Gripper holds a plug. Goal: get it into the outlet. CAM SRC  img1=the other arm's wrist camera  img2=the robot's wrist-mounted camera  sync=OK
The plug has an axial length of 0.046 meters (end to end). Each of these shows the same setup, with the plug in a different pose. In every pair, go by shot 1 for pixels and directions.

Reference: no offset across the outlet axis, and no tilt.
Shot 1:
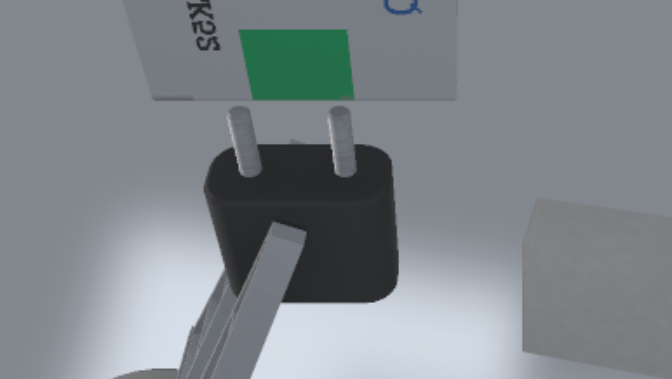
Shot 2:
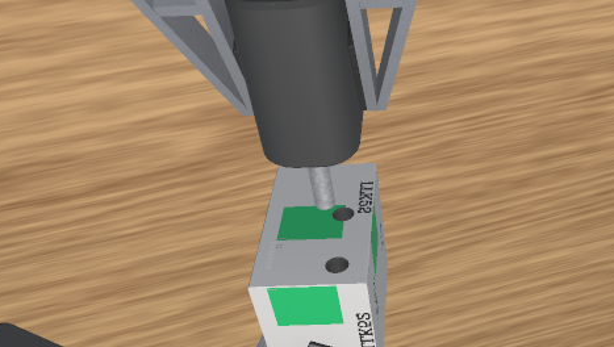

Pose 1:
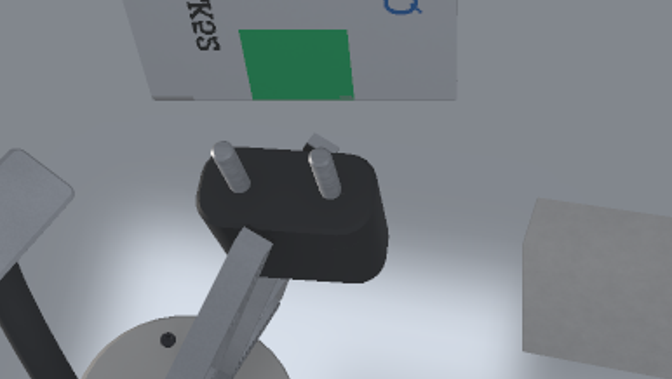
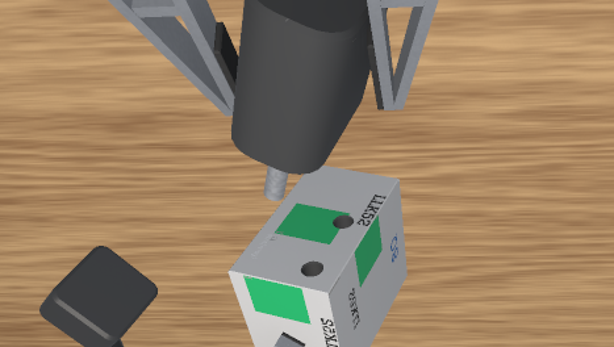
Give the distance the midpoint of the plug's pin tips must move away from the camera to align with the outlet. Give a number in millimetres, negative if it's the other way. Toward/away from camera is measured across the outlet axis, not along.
2
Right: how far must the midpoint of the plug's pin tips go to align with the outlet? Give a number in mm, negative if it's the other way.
5
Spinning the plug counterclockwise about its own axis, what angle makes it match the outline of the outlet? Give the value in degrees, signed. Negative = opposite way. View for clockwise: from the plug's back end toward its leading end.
-4.6
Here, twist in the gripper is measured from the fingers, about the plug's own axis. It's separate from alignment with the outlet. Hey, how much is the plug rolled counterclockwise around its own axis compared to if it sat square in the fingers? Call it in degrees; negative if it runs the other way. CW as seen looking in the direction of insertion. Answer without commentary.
-16.0
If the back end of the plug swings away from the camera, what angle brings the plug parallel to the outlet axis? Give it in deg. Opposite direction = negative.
-20.1
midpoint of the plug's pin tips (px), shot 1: (270, 152)

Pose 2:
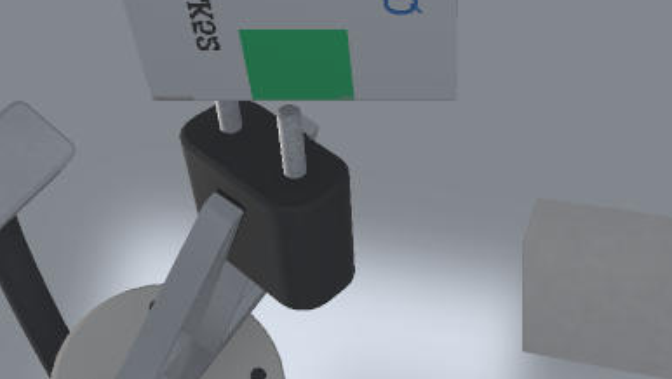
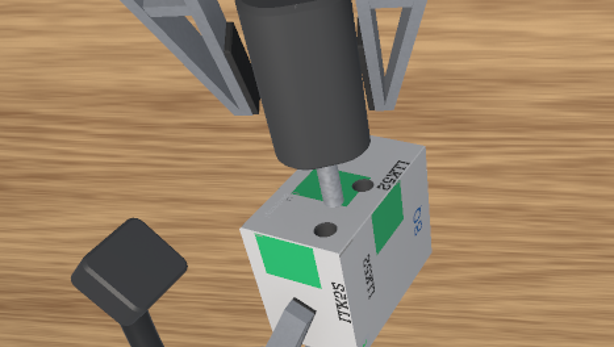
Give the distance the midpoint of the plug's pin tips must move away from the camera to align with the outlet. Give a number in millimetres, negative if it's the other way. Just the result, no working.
-2
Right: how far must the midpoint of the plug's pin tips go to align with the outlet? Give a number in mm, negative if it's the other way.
5
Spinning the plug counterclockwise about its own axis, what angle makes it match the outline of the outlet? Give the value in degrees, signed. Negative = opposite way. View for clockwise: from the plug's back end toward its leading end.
-40.5
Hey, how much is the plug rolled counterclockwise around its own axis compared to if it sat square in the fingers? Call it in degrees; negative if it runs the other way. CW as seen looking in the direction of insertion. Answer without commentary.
16.2
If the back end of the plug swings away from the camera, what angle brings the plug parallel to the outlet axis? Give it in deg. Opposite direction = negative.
-1.8
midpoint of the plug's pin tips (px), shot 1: (253, 87)
